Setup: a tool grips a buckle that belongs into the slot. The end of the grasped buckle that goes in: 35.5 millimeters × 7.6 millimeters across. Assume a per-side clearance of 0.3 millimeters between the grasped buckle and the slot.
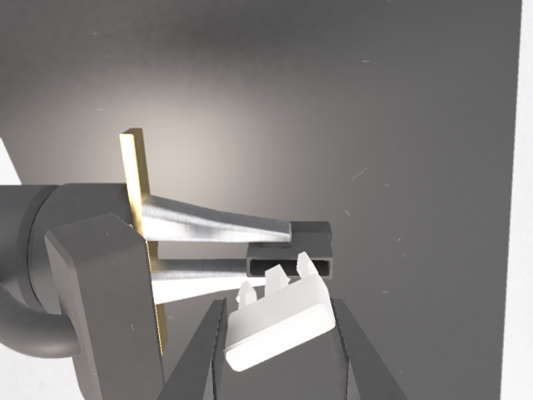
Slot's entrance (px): (289, 267)
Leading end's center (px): (276, 274)
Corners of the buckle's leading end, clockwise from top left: (240, 283), (304, 251), (313, 265), (249, 296)
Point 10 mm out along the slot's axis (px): (289, 279)
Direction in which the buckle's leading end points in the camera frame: [0.01, -0.30, 0.95]
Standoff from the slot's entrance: 5.8 mm
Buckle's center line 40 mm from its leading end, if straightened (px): (273, 334)
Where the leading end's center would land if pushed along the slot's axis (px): (277, 267)
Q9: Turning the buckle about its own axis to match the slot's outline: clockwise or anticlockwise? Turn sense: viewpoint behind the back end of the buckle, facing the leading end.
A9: Clockwise
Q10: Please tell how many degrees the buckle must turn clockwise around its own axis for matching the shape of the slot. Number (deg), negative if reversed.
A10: 28.2
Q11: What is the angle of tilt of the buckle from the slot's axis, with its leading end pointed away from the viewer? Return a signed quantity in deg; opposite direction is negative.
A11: 4.0
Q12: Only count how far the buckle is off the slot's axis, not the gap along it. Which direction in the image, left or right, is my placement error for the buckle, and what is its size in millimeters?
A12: Left, 5.7 mm
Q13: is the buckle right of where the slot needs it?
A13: no
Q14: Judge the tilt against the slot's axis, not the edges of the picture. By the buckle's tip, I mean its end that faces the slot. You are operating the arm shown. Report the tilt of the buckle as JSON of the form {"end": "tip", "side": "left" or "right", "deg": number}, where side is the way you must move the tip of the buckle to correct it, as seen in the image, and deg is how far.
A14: {"end": "tip", "side": "right", "deg": 2.5}
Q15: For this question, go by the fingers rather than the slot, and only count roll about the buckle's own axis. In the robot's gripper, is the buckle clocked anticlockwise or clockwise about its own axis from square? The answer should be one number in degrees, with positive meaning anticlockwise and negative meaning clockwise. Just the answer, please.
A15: 28.2
